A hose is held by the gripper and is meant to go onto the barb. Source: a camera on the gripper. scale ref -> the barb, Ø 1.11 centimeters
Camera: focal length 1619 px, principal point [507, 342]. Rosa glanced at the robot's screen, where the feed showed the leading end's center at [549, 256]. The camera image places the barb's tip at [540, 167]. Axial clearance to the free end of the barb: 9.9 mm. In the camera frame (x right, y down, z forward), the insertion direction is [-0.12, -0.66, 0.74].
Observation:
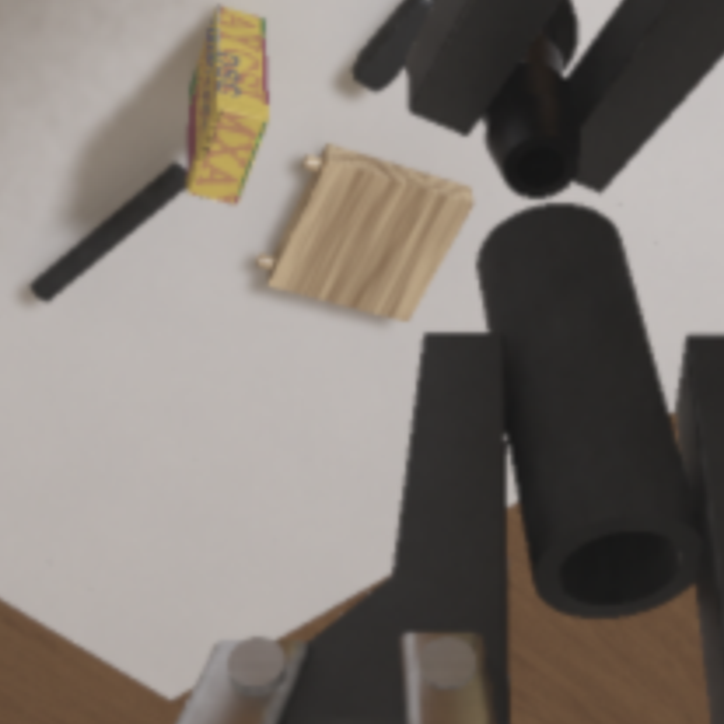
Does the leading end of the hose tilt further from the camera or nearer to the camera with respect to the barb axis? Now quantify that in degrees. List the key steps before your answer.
Leading end at [549, 256]
30 mm back along its center line: [598, 473]
If it were straight, that would be at [595, 455]
The difference has a component of 18.8 px further from the camera
At about 7.19 px/mm, that's 18.8 / 7.19 = 2.6 mm
Its tail end leans asin(2.6 / 30) = 5° that way, so its leading end points nearer to the camera
Answer: 5° nearer
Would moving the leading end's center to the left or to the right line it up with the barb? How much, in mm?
1.3 mm right
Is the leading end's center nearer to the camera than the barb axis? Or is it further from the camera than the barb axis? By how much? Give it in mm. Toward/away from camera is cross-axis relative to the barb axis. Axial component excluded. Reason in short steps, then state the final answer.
Leading end at [549, 256], barb at [540, 167]
Gap along the axis ≈ 9.9 mm
Pushed straight on, it lands at [536, 201]
Its miss has a component of 31.3 px further from the camera
Scale that way ≈ 7.18 px/mm
Offset = 31.3 / 7.18 = 4.4 mm
Answer: 4.4 mm further
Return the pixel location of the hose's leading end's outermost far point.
[561, 305]
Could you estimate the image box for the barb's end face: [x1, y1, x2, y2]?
[502, 135, 579, 199]
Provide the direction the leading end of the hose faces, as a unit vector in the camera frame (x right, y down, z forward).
[-0.14, -0.72, 0.68]
